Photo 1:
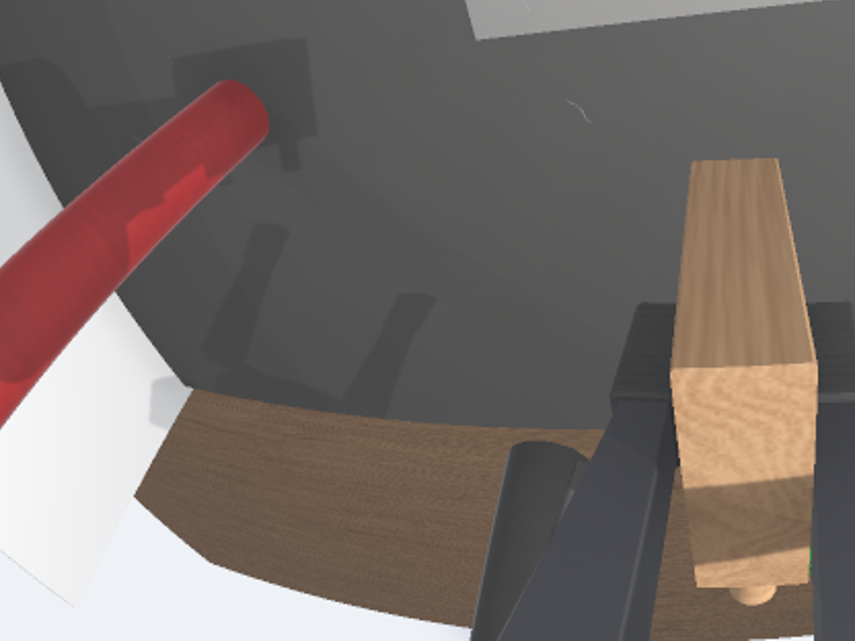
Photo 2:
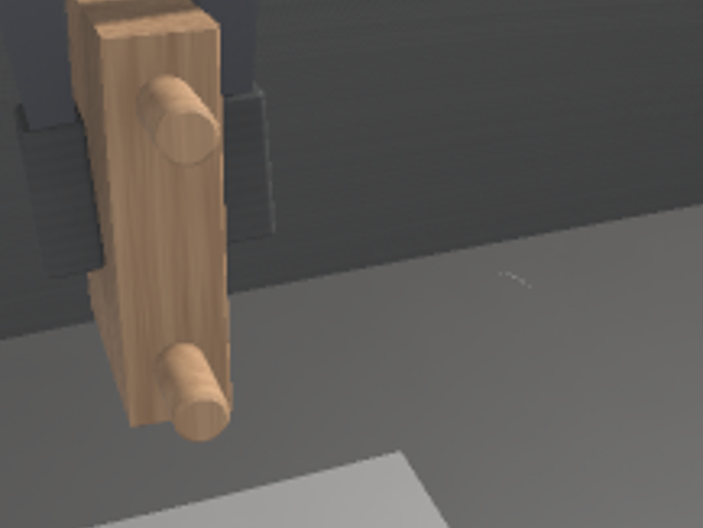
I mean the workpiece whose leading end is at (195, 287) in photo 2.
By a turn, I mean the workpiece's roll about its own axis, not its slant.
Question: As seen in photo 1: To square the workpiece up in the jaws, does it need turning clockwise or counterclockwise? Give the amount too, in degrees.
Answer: 4° clockwise

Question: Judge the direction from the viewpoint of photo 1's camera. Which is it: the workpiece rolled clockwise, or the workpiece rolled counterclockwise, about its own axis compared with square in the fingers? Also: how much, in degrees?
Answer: 4° counterclockwise

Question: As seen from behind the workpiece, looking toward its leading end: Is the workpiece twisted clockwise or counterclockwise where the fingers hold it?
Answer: counterclockwise

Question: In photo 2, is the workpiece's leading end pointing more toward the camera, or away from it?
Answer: toward
